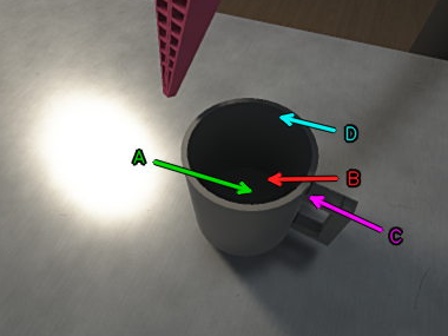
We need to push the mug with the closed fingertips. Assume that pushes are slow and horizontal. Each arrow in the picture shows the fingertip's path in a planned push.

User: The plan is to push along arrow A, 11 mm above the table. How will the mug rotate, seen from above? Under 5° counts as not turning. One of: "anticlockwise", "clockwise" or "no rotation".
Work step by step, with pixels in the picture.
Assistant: The push goes from (155, 162) to (249, 190).
In the picture, it goes mostly right.
The center of mass is at (253, 190). Projected to the push's height, it's at (251, 205).
The push's line passes above the center of mass.
Pushing right, above the center of mass, turns it clockwise.
Answer: clockwise
